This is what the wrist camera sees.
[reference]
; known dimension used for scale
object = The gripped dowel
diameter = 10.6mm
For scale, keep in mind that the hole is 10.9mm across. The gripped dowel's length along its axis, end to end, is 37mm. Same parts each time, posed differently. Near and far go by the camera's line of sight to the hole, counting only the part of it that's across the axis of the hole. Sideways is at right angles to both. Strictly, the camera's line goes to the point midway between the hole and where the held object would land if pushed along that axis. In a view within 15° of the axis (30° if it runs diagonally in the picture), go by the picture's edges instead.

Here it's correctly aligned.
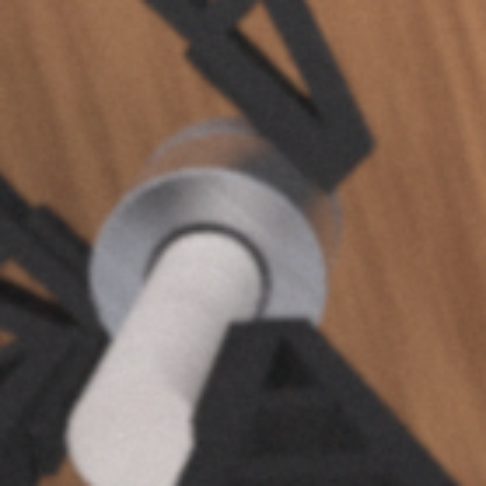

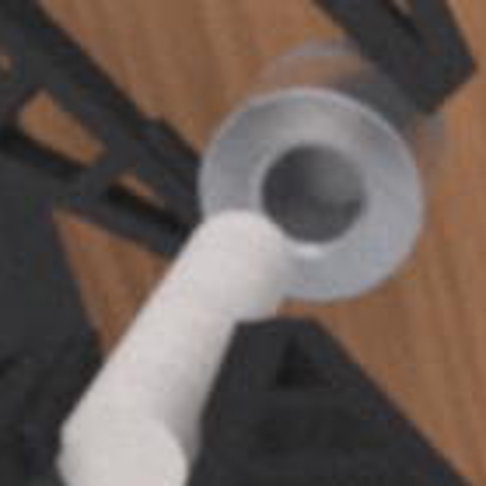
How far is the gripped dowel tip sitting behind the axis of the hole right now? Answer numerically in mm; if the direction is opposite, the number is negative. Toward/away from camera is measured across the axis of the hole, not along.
5.2

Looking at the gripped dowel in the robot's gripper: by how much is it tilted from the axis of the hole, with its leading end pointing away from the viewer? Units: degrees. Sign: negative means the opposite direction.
-5

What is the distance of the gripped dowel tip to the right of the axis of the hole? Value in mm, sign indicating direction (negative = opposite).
-2.7

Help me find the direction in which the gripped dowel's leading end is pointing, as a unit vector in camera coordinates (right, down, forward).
[0.14, -0.36, 0.92]

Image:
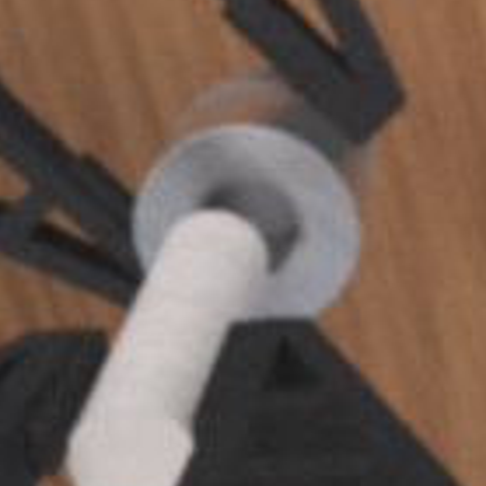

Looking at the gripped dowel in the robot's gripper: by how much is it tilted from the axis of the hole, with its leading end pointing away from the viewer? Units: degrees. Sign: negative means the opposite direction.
-4

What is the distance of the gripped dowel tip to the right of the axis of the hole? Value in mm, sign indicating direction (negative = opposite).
-1.9

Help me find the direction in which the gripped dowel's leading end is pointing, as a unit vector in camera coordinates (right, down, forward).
[0.04, -0.36, 0.93]

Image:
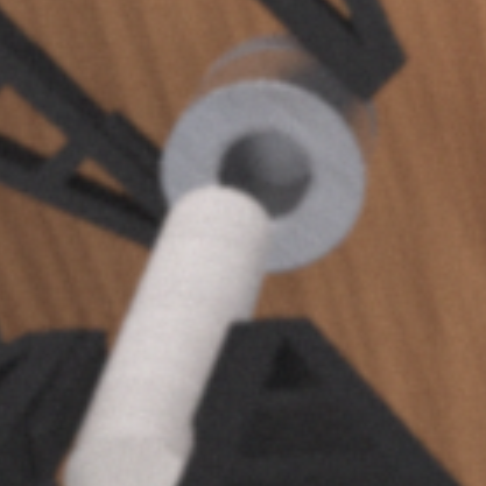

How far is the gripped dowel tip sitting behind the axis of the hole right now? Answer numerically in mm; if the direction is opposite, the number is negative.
-4.3

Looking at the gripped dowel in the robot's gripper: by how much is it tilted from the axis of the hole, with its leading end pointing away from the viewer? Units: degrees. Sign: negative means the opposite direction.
-12

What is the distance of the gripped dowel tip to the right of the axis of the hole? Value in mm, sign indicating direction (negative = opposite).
-2.0

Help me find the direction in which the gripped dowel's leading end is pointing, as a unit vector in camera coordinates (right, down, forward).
[0.07, -0.49, 0.87]

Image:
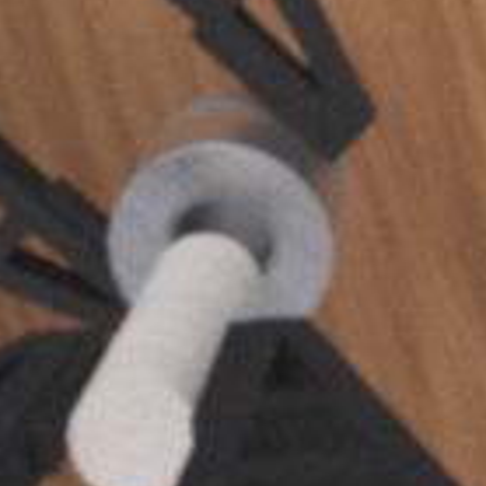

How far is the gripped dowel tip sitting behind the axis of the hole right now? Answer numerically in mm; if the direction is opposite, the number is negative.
-0.1

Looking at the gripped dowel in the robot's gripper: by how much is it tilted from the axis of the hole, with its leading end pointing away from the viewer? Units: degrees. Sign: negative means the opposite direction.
2

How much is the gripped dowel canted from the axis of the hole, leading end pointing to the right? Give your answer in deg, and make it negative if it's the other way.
1

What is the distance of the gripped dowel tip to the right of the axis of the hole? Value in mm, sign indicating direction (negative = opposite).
0.1

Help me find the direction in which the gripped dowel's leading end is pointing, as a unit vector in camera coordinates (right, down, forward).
[0.00, -0.24, 0.97]
